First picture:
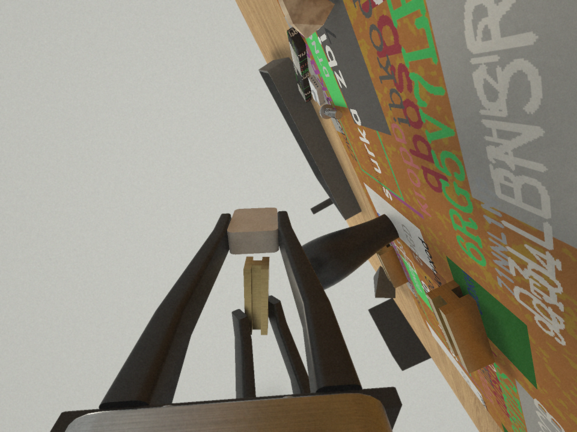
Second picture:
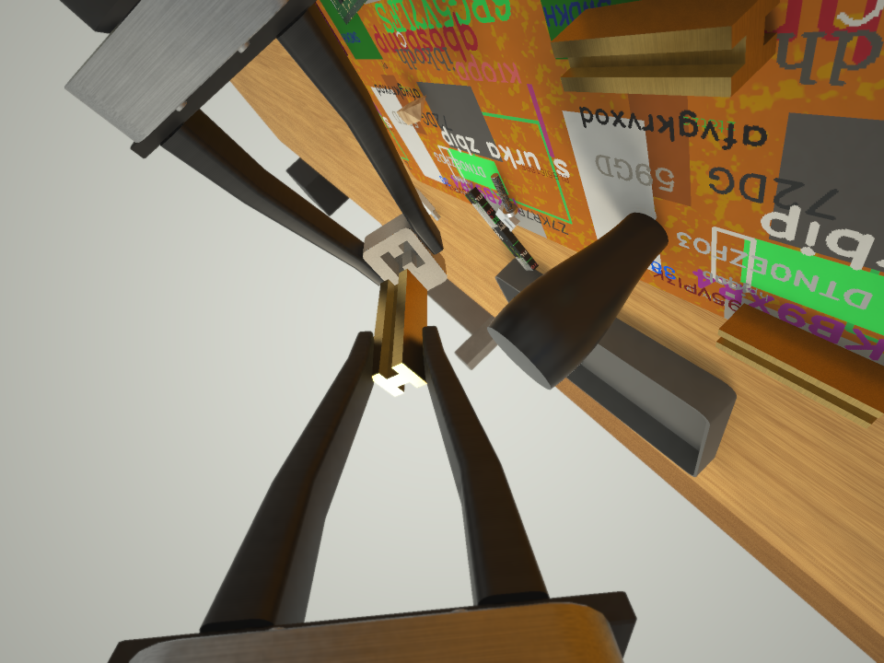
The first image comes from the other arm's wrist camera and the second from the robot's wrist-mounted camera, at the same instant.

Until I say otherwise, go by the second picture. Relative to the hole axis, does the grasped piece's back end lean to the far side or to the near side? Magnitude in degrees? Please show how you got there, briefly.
If it were straight, the grasped piece would be seen about 39° from end-on
It's seen about 41° from end-on
Its back end leans 41 - 39 = 2° to the far side, so its leading end points to the near side
Final answer: far side, 2°
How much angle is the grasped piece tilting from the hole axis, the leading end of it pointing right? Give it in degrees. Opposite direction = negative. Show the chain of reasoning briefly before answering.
Leading end at (404, 286)
50 mm back along its center line: (399, 357)
If it were straight, that would be at (405, 354)
The difference has a component of 5.5 px left
At about 2.16 px/mm, that's 5.5 / 2.16 = 2.5 mm
Its back end leans asin(2.5 / 50) = 3° that way, so its leading end points right
Final answer: 3
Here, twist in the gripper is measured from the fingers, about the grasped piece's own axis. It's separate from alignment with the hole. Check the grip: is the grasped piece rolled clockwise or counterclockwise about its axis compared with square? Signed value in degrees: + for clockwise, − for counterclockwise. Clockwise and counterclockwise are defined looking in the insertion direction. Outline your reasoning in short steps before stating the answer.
Across its leading end, its midline runs from (391, 293) to (417, 279)
Square in the fingers, that would run from (387, 287) to (420, 285)
So it's rolled about 31° counterclockwise
Final answer: -31
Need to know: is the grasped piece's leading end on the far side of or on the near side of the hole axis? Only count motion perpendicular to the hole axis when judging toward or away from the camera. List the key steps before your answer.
The second picture: leading end at (404, 286), hole at (403, 260)
The first picture: leading end at (257, 262), hole at (257, 241)
Let g be the gap along the axis, d the offset away from the second picture's camera, and s the offset to the right in the second picture
s ≈ 0.4 mm
In the second picture it looks 14.4 mm out along the axis: 0.58 g + 0.82 d = 14.4
In the first picture it looks 15.8 mm out along the axis: 0.89 g - 0.39 d - 0.23 s = 15.8
Solving: g = 19.5 mm, d = 3.8 mm
Final answer: far side
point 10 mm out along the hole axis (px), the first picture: (258, 254)
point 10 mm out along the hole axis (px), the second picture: (403, 270)
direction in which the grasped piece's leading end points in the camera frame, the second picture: [-0.02, -0.74, 0.67]
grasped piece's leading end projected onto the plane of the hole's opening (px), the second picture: (403, 265)
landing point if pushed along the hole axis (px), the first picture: (255, 240)
